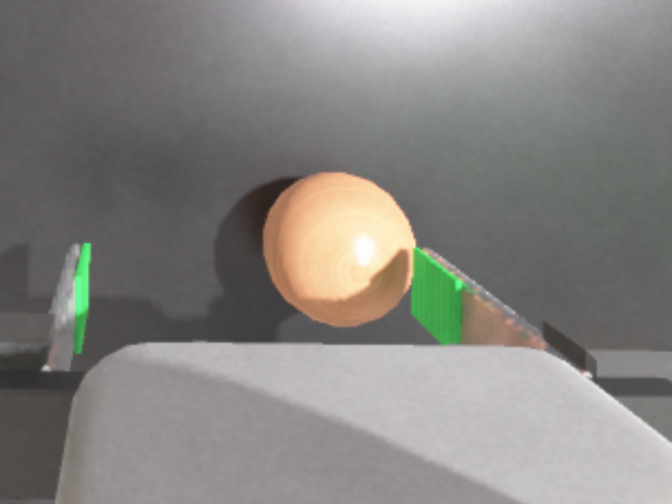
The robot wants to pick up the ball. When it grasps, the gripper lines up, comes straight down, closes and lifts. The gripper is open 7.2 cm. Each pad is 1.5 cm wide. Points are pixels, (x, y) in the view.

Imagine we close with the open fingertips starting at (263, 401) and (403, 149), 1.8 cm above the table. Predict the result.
It's held firmly, and lifts cleanly.
